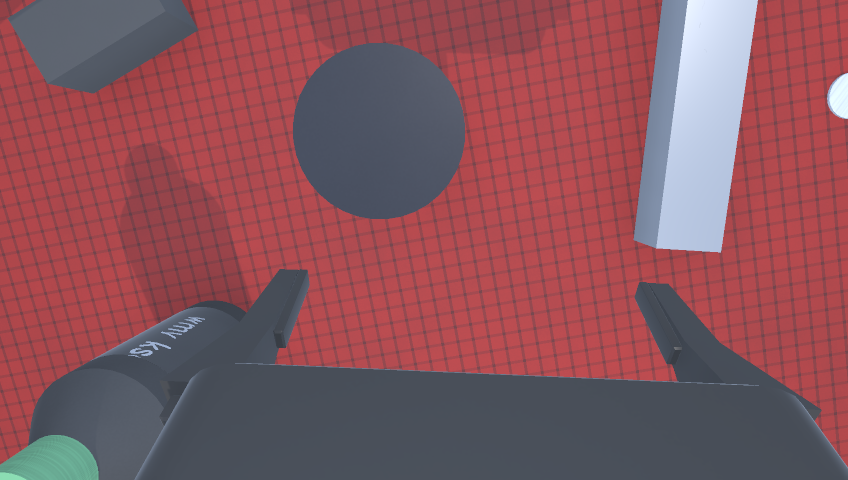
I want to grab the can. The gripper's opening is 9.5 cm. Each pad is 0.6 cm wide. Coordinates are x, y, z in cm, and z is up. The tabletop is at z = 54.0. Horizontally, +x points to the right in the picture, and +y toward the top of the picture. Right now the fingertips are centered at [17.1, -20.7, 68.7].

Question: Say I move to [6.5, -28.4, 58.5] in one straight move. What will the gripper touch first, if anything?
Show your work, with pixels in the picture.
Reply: Path of the gripper's tip: [471, 282] to [252, 383]
Height above the table: 14.7 cm to 4.5 cm
After 10.0 cm, a finger hits the bottle at [156, 399].
Answer: The bottle
